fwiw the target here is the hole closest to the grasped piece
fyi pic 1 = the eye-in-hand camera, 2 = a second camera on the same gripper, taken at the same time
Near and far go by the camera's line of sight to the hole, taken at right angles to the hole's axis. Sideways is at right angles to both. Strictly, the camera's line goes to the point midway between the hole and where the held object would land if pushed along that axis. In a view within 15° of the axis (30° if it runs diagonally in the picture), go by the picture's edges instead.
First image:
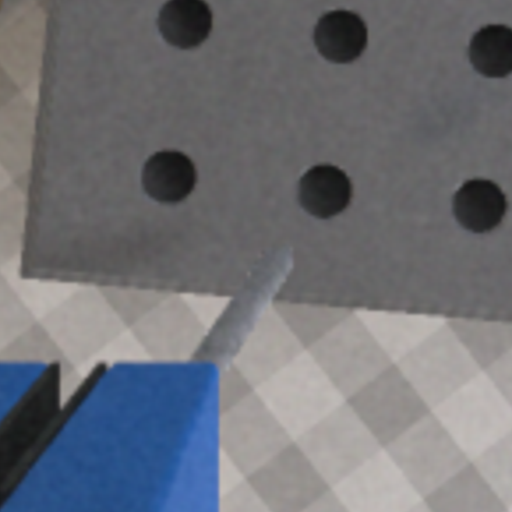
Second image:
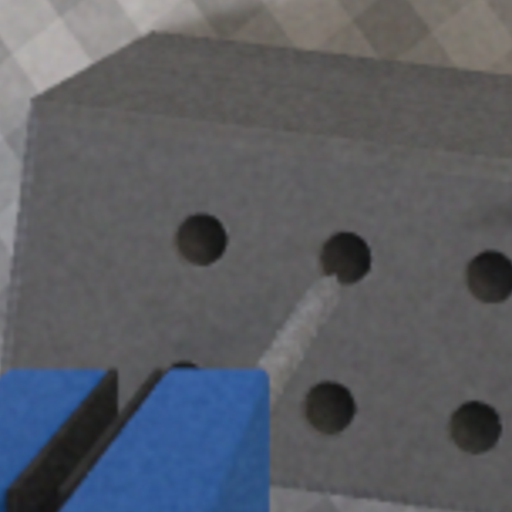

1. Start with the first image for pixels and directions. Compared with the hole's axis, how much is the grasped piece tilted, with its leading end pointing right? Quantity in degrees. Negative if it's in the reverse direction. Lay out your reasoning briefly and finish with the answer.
Leading end at (287, 246)
20 mm back along its center line: (226, 336)
If it were straight, that would be at (241, 341)
The difference has a component of 15.3 px left
At about 13.93 px/mm, that's 15.3 / 13.93 = 1.1 mm
Its rear end leans asin(1.1 / 20) = 3° that way, so its leading end points right
Answer: 3

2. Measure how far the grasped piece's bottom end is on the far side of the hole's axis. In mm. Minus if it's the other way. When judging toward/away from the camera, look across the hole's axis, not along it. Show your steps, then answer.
The first image: leading end at (287, 246), hole at (323, 192)
The second image: leading end at (334, 277), hole at (345, 259)
Let g be the gap along the axis, d the offset away from the first image's camera, and s the offset to the right in the first image
s ≈ -0.8 mm
In the first image it looks 4.9 mm out along the axis: 0.33 g + 0.94 d + 0.01 s = 4.9
In the second image it looks 1.6 mm out along the axis: 0.38 g - 0.89 d + 0.25 s = 1.6
Solving: g = 9.3 mm, d = 2.0 mm
Answer: 2.0
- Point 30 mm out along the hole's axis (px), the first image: (261, 326)
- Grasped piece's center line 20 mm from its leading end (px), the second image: (276, 366)
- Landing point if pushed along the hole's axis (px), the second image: (362, 244)
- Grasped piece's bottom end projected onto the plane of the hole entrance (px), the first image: (305, 208)

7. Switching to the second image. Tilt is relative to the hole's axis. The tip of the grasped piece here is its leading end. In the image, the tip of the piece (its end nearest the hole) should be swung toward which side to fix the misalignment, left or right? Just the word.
right

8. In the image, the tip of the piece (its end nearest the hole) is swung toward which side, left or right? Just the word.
left
